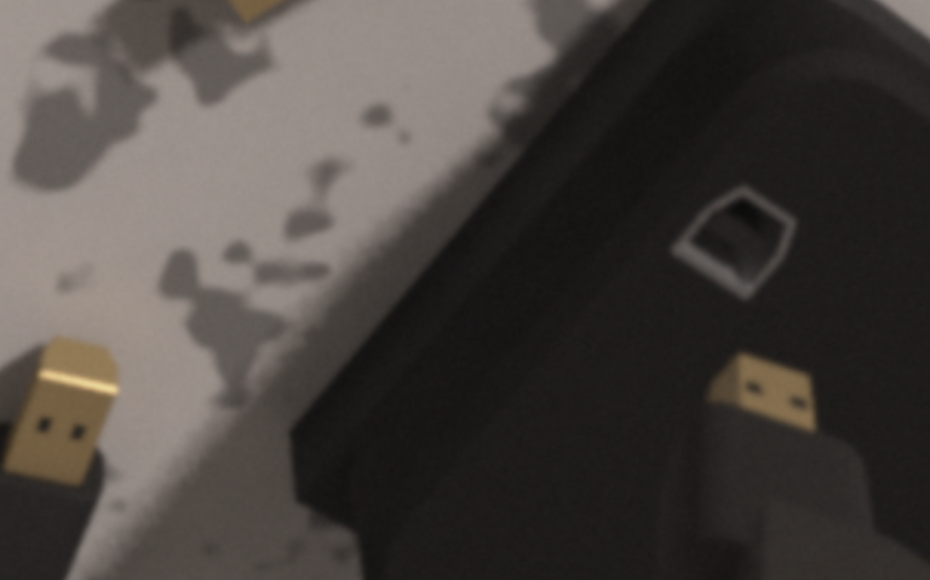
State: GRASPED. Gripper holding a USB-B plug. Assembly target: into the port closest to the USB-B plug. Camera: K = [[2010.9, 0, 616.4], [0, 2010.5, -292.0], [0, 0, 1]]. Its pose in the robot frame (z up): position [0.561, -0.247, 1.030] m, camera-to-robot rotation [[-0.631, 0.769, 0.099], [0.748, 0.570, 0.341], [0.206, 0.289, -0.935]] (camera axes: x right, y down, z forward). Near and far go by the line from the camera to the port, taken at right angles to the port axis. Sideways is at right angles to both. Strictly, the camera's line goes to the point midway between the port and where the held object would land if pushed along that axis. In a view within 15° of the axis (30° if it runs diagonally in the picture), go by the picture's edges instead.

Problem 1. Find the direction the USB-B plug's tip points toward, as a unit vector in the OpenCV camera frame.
[0.05, -0.09, 0.99]
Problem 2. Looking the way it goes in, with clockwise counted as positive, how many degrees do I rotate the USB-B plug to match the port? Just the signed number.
+21.0
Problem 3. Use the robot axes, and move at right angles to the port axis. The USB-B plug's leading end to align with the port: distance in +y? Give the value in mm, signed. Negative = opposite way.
11.6
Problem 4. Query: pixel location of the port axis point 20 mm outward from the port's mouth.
[800, 363]
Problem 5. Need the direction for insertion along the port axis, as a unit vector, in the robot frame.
[0.00, 0.00, -1.00]
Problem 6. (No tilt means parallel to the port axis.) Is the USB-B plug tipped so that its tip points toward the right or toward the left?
Its tip points toward the right.
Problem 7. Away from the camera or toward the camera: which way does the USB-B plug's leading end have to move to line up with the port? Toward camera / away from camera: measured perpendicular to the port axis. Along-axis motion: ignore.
Away
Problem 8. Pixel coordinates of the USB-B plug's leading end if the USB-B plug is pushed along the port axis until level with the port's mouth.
[655, 173]
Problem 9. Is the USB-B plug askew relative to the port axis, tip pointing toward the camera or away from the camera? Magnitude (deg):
Away, 17.0°
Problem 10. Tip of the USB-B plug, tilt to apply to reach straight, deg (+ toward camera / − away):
17.0°
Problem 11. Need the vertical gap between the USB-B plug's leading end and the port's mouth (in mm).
35.6 mm
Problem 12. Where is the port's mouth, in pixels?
[739, 239]
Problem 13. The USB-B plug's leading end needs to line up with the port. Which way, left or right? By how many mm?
Right, 4.5 mm
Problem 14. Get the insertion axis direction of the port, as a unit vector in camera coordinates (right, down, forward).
[-0.21, -0.29, 0.93]
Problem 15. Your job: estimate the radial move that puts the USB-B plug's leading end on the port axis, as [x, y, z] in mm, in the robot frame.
[0.9, 11.6, 0.0]
